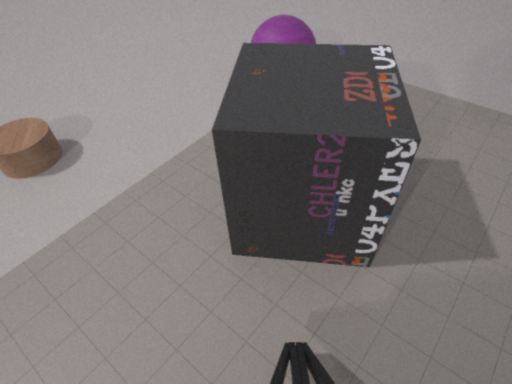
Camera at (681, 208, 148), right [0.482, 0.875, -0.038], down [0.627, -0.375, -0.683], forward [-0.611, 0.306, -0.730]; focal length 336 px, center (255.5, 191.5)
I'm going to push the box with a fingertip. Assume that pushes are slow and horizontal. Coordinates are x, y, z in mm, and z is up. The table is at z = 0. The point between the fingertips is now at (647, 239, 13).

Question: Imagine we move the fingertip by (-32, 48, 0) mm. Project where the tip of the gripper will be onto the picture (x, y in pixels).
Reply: (342, 235)

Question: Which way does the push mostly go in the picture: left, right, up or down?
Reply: up

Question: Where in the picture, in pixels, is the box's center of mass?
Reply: (306, 156)

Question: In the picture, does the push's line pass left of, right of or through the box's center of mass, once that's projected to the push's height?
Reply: Right of it

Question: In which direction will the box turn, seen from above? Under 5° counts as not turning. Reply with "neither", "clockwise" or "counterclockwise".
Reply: counterclockwise
